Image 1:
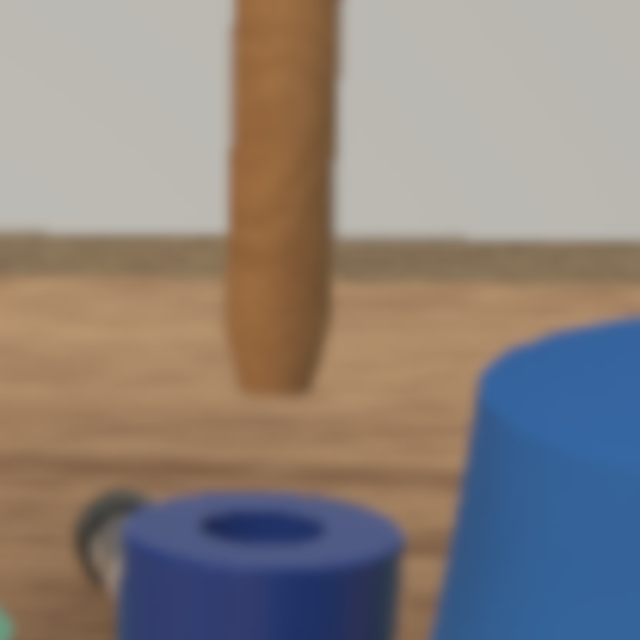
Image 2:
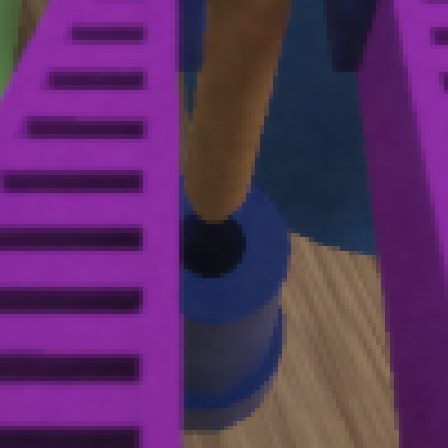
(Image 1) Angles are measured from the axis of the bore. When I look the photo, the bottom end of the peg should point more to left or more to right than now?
left
